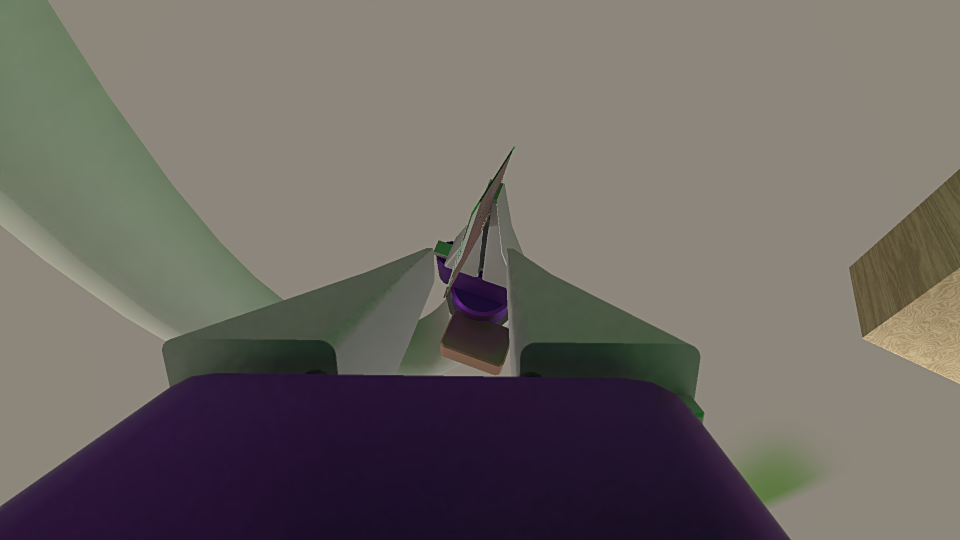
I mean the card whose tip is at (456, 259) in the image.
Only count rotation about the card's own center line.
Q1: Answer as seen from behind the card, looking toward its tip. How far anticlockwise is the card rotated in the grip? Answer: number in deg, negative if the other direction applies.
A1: 5
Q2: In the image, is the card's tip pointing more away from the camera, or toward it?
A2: toward
